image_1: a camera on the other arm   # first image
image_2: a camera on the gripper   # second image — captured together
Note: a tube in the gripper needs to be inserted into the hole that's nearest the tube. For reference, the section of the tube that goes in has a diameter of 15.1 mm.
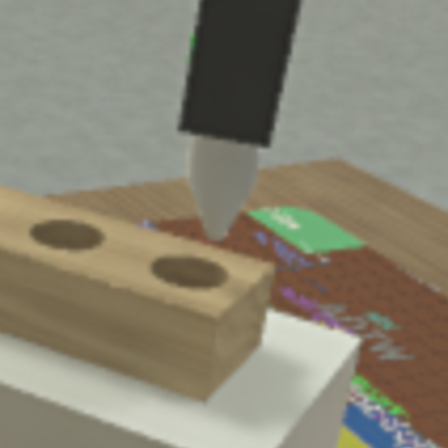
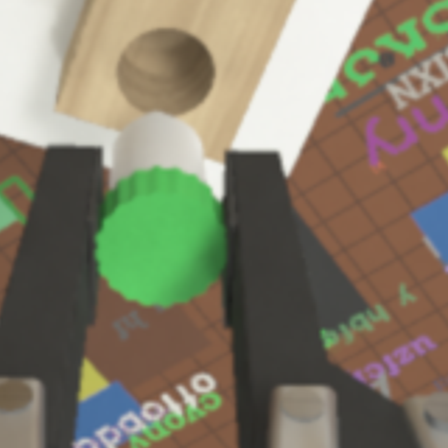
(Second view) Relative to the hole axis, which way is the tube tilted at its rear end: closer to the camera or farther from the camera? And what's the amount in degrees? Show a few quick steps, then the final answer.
Tip at (155, 120)
30 mm back along its center line: (159, 205)
If it were straight, that would be at (157, 212)
The difference has a component of 6.2 px closer to the camera
At about 5.63 px/mm, that's 6.2 / 5.63 = 1.1 mm
Its rear end leans asin(1.1 / 30) = 2° that way, so its tip points farther from the camera
Answer: Closer, 2 degrees
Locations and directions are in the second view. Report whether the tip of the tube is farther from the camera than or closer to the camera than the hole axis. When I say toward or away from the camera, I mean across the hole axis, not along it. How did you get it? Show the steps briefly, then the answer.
The second view: tip at (155, 120), hole at (165, 73)
The first view: tip at (215, 236), hole at (189, 271)
Let g be the gap along the axis, d the offset away from the second view's camera, and s the offset to the right in the second view
s ≈ -2.0 mm
In the second view it looks 8.3 mm out along the axis: 0.42 g + 0.91 d + 0.01 s = 8.3
In the first view it looks 8.3 mm out along the axis: 0.91 g + 0.41 s = 8.3
Solving: g = 10.0 mm, d = 4.5 mm
Answer: Farther
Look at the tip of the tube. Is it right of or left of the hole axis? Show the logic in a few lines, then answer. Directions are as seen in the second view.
Tip at (155, 120), hole at (165, 73)
Gap along the axis ≈ 10.0 mm
Pushed straight in, it lands at (155, 95)
Its miss has a component of 11.1 px left
Scale that way ≈ 5.46 px/mm
Offset = 11.1 / 5.46 = 2.0 mm
Answer: Left
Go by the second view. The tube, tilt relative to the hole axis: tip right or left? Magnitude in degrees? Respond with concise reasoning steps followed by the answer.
Tip at (155, 120)
30 mm back along its center line: (159, 205)
If it were straight, that would be at (157, 212)
The difference has a component of 3.0 px right
At about 6.6 px/mm, that's 3.0 / 6.6 = 0.5 mm
Its rear end leans asin(0.5 / 30) = 1° that way, so its tip points left
Answer: Left, 1 degree
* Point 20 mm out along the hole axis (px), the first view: (201, 187)
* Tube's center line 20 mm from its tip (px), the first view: (225, 148)
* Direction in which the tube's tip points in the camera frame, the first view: [-0.06, 0.88, 0.47]
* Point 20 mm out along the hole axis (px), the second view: (167, 124)
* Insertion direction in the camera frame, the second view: [-0.01, -0.44, 0.90]
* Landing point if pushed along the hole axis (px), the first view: (209, 278)
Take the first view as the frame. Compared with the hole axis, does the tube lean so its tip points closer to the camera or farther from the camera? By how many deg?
Closer, 1 degree
